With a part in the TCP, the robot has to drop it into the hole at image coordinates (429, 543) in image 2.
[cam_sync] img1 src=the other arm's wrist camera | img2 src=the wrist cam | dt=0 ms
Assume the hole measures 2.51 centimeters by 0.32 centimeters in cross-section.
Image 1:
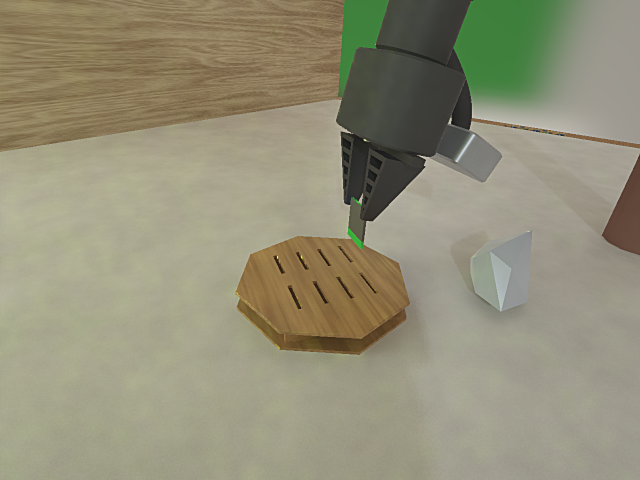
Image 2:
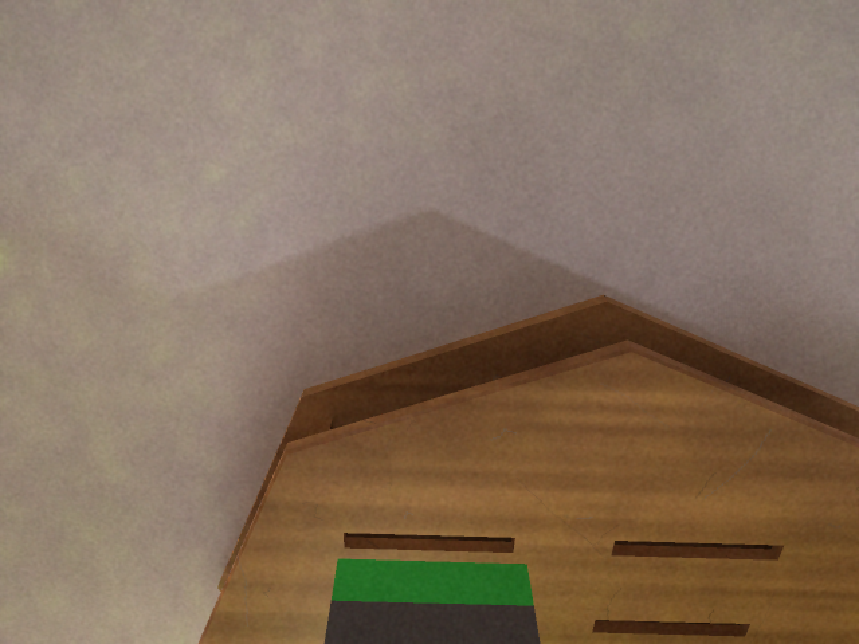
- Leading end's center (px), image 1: [355, 241]
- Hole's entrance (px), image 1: [345, 253]
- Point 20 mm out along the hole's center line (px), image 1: [347, 231]
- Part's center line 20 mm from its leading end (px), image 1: [357, 218]
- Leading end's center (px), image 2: [432, 565]
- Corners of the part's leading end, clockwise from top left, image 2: [337, 557], [526, 562], [525, 574], [338, 569]
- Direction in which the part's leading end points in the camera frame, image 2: [0.00, -0.48, 0.88]
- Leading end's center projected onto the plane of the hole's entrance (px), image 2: [432, 507]
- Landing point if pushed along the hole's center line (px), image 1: [353, 252]

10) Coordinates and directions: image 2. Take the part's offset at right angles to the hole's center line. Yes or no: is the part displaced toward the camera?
Yes

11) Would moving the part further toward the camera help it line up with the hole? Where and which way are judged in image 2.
No

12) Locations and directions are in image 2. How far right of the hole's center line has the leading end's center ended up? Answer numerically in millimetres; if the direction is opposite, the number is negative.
0

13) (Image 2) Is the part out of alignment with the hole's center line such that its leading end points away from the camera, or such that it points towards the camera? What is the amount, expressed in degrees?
0°

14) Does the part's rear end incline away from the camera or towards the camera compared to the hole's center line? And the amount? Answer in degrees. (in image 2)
0°

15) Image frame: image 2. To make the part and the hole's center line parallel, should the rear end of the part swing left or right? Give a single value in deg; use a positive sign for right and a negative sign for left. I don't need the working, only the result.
0

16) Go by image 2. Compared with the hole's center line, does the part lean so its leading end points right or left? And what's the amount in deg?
0°
